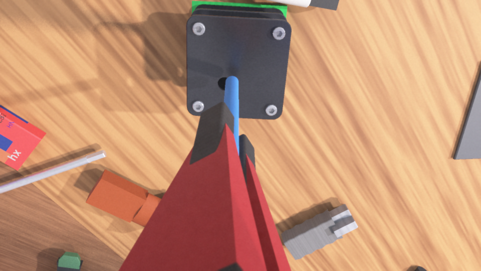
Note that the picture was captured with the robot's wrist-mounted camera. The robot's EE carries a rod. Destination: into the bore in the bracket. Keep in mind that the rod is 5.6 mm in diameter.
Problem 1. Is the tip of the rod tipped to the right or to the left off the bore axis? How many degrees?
0°
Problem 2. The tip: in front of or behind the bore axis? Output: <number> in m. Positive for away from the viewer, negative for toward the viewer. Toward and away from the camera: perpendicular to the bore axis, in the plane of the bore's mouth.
-0.004
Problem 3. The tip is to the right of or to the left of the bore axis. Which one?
Right
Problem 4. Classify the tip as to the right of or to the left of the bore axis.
Right
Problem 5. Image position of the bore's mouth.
[224, 83]
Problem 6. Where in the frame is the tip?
[232, 81]
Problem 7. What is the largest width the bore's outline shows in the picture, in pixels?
14 px
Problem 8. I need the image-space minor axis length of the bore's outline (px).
13 px
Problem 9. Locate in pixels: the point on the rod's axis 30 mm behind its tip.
[231, 107]
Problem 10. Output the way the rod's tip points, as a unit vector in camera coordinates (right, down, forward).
[-0.01, -0.44, 0.90]
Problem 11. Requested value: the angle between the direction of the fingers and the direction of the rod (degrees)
1°
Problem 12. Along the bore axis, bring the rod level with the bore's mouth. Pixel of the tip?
[232, 76]
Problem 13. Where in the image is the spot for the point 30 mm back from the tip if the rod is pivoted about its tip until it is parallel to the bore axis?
[230, 108]
